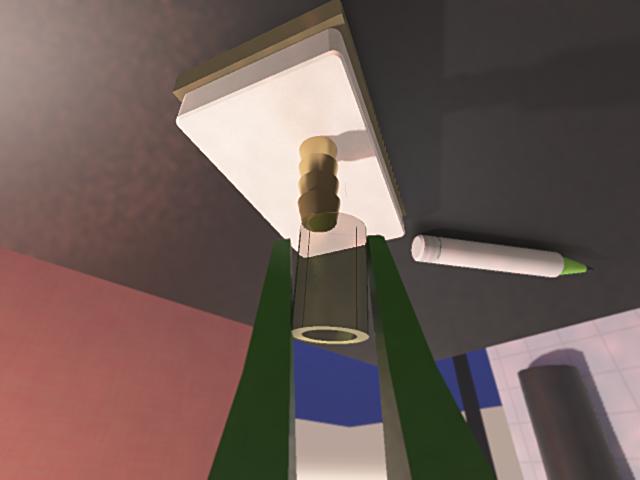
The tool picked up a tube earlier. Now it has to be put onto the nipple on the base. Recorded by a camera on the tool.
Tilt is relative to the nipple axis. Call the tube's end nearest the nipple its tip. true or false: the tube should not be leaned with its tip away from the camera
false
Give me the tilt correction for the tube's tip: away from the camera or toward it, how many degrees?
Away from the camera, 4°
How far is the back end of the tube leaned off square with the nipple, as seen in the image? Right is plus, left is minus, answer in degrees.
-4°
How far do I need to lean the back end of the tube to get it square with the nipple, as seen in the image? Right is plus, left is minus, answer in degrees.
4°
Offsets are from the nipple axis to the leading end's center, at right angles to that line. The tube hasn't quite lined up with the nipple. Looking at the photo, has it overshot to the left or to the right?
It has overshot to the right.
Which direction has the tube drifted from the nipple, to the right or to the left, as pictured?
It has drifted to the right.
